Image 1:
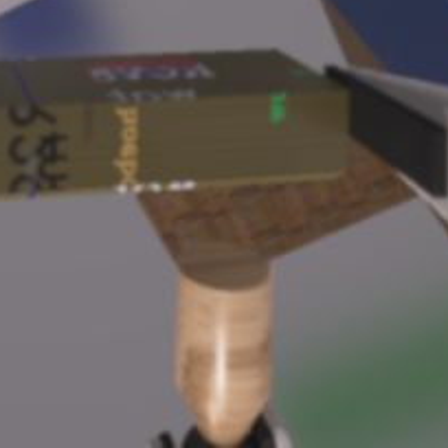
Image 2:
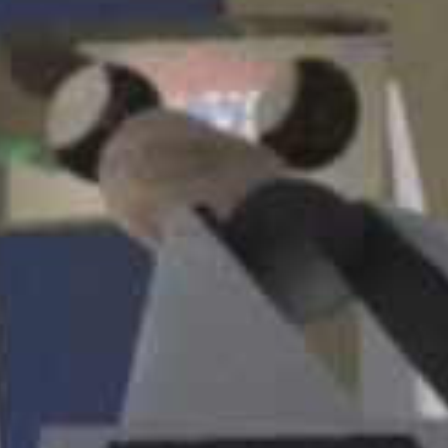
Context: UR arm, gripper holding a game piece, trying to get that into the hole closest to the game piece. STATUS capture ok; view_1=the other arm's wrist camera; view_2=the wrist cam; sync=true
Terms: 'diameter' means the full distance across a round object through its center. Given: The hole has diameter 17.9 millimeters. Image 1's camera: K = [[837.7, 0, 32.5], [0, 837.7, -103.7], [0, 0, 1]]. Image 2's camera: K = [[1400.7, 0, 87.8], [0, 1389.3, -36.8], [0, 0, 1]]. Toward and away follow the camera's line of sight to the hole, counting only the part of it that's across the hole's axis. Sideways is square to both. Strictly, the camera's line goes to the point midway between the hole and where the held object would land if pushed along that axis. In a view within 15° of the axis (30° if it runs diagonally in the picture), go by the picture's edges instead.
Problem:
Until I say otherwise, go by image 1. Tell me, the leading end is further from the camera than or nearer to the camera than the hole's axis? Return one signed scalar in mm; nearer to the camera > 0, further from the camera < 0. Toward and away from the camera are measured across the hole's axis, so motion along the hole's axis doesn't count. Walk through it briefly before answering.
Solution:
Image 1: leading end at (224, 263), hole at (223, 154)
Image 2: leading end at (160, 172), hole at (108, 124)
Let g be the gap along the axis, d the offset away from image 1's camera, and s the offset to the right in image 1
s ≈ 0.5 mm
In image 1 it looks 19.2 mm out along the axis: 0.94 g - 0.35 d = 19.2
In image 2 it looks 2.1 mm across the axis (down is positive): -0.61 d + 0.79 s = 2.1
Solving: g = 19.4 mm, d = -2.8 mm
Final answer: 2.8

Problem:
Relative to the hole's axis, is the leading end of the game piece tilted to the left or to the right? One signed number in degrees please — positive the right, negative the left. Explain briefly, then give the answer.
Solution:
Leading end at (224, 263)
30 mm back along its center line: (221, 419)
If it were straight, that would be at (221, 419)
The difference has a component of 0.0 px to the right
At about 5.56 px/mm, that's 0.0 / 5.56 = 0.0 mm
Its tail end leans asin(0.0 / 30) = 0° that way
Final answer: 0
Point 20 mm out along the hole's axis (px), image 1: (222, 258)
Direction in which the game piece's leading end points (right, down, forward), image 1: [0.00, -1.00, -0.07]
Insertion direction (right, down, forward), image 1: [0.00, -1.00, -0.07]
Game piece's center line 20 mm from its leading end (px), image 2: (221, 208)
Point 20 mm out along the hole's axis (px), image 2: (157, 151)
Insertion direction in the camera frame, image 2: [-0.31, -0.07, 0.95]
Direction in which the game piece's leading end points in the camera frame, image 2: [-0.31, -0.07, 0.95]
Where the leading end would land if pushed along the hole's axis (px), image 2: (112, 143)
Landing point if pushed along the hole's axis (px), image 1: (226, 160)

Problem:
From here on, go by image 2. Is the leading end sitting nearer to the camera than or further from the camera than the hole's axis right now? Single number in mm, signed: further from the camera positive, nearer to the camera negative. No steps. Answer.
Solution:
2.0

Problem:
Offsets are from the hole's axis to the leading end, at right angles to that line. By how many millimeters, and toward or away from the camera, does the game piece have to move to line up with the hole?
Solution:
2.0 mm toward the camera.
